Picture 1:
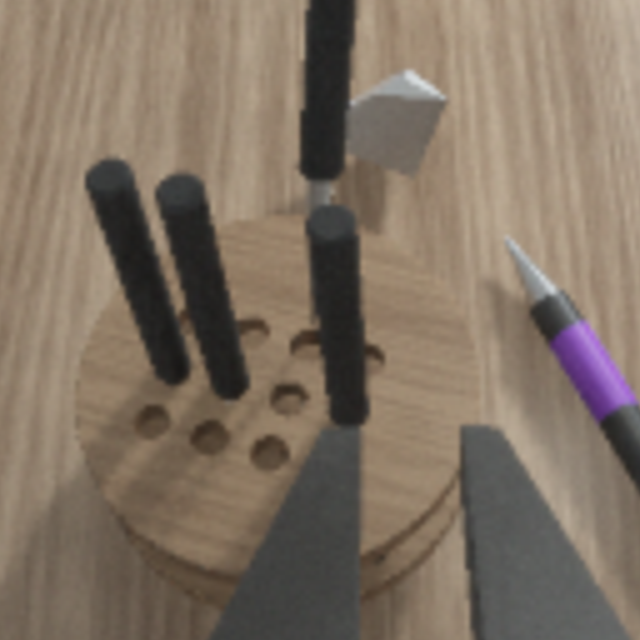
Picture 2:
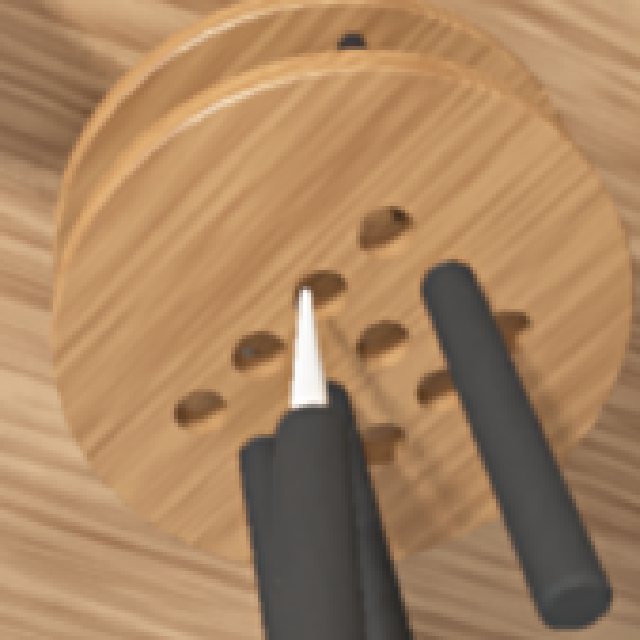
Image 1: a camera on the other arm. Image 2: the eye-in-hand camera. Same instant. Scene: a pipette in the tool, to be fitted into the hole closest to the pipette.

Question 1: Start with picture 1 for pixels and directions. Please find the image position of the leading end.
(311, 325)

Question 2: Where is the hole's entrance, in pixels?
(308, 346)

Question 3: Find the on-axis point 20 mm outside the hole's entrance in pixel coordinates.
(301, 303)

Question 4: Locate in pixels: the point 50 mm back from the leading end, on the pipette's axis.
(320, 172)

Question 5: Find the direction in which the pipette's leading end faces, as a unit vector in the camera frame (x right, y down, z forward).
[-0.08, 0.68, 0.73]

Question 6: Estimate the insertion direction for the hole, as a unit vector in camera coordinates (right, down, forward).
[0.02, 0.53, 0.85]

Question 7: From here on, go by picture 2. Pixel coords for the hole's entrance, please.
(321, 295)

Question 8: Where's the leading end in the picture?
(305, 293)

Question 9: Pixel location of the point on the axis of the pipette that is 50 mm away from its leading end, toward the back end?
(311, 431)

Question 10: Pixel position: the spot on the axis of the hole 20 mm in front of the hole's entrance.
(338, 362)

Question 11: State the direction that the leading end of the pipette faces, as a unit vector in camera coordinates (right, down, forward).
[0.00, -0.49, 0.87]

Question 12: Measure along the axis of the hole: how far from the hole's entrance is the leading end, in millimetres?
4 mm

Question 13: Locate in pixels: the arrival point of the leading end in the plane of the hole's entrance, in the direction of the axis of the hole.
(303, 282)

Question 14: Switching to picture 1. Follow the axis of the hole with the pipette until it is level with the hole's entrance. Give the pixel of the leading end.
(312, 332)

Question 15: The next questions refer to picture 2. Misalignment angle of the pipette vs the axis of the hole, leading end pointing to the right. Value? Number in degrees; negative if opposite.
4

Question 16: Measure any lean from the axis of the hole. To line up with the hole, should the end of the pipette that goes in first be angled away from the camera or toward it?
toward

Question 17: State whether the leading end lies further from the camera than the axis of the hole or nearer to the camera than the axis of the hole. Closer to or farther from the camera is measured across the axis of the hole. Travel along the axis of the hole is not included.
Nearer

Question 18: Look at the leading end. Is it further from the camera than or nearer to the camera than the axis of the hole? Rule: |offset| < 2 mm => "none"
Nearer
